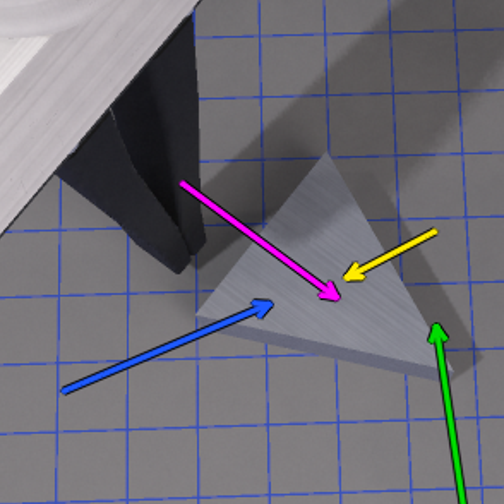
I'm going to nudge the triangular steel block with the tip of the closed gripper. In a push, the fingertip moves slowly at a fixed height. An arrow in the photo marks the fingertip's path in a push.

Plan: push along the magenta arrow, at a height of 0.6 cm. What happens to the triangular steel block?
It slides along with almost no turn.
